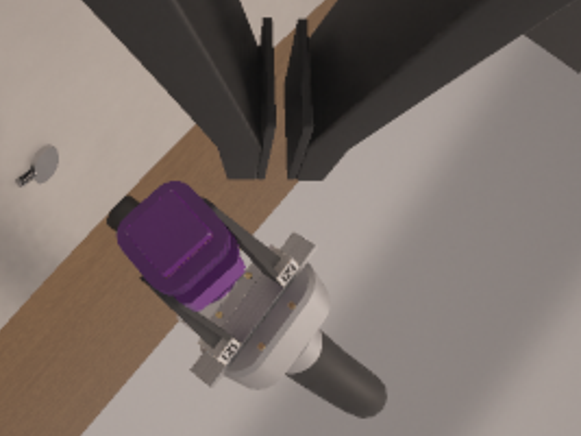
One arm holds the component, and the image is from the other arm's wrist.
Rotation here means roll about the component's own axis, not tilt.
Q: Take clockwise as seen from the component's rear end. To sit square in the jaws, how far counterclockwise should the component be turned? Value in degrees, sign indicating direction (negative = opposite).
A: -12
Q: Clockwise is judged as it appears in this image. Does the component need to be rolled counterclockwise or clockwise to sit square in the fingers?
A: Counterclockwise
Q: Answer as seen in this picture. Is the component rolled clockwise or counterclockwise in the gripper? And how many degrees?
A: Clockwise, 12°
